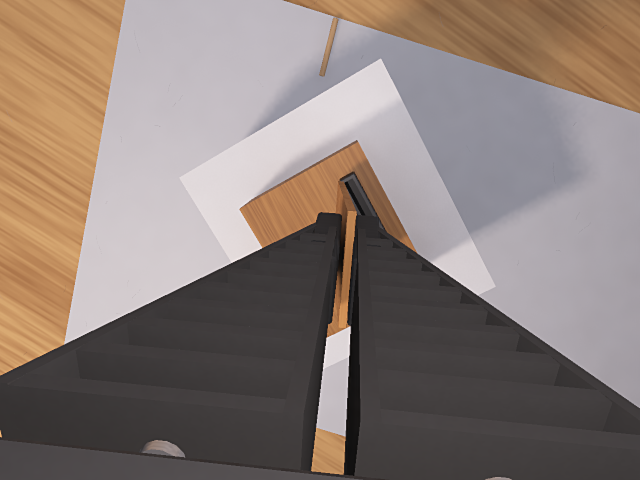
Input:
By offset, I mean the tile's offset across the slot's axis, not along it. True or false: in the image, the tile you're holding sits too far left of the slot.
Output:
True
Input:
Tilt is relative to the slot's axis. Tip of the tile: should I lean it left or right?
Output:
Right.
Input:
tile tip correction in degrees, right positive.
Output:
3
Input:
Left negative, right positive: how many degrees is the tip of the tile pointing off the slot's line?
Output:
-3°
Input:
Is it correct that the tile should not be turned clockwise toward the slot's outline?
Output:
Yes
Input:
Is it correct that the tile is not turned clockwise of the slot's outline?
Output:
No
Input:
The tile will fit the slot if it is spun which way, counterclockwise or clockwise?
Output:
counterclockwise
